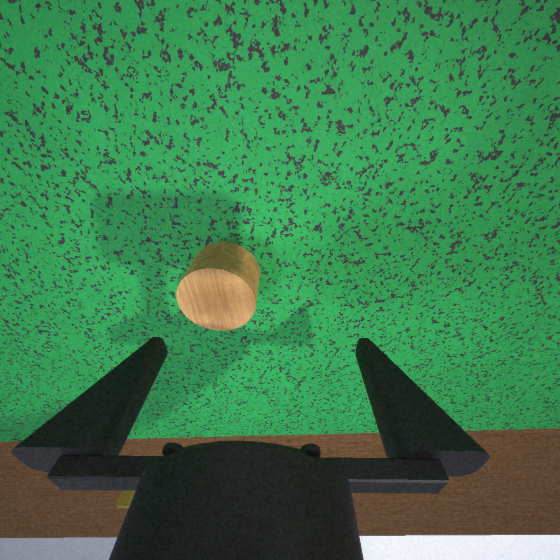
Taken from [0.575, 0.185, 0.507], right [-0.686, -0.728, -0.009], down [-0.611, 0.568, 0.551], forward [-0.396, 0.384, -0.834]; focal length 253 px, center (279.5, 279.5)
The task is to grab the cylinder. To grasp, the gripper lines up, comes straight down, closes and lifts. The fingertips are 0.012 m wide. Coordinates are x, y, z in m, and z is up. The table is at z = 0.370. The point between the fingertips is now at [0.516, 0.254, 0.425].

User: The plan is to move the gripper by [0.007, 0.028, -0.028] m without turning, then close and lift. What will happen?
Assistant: It slips out as the fingers close.

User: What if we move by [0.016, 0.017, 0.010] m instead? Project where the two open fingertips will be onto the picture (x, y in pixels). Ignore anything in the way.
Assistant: [103, 362] and [308, 363]

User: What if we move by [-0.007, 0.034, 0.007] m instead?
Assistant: [134, 395] and [310, 396]

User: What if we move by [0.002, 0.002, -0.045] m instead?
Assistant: [189, 288] and [334, 288]

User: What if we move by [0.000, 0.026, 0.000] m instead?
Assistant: [136, 369] and [312, 370]
